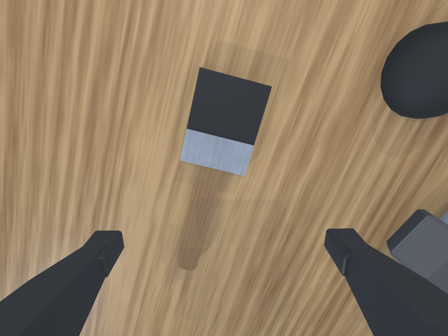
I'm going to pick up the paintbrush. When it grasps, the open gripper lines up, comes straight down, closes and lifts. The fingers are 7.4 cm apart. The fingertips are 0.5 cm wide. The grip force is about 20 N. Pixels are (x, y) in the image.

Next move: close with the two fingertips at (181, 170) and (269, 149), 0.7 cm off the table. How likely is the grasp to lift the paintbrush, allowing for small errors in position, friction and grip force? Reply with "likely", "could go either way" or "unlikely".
likely
